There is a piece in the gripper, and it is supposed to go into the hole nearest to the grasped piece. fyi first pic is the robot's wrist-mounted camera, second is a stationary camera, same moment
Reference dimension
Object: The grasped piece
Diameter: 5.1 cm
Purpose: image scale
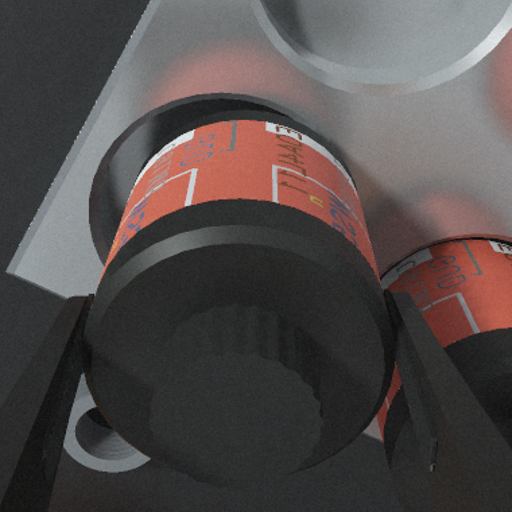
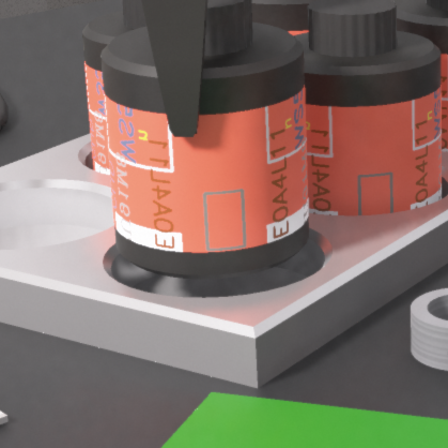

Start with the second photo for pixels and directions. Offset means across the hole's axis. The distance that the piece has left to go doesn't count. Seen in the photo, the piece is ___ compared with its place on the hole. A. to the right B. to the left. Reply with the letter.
B

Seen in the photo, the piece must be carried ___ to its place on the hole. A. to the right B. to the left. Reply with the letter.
A

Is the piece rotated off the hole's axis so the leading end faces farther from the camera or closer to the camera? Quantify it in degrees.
2° farther

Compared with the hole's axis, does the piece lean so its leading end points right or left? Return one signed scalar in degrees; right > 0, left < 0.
0

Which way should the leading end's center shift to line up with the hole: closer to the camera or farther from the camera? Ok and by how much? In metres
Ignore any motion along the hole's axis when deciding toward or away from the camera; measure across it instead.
0.005 m closer

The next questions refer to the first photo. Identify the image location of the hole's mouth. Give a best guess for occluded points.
(222, 219)

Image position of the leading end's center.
(245, 213)

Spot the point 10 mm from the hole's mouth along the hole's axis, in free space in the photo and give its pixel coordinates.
(222, 240)

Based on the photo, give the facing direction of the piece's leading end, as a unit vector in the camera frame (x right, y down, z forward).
[-0.01, -0.40, 0.92]

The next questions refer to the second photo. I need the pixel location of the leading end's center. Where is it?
(213, 243)

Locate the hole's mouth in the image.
(218, 253)

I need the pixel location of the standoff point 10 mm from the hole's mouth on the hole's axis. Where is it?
(216, 218)

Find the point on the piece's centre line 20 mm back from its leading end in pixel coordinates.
(209, 173)

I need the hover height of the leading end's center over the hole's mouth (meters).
0.001

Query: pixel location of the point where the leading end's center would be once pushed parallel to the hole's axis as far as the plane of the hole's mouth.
(213, 247)

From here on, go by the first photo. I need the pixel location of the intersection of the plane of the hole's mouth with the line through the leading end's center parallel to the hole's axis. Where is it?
(245, 211)
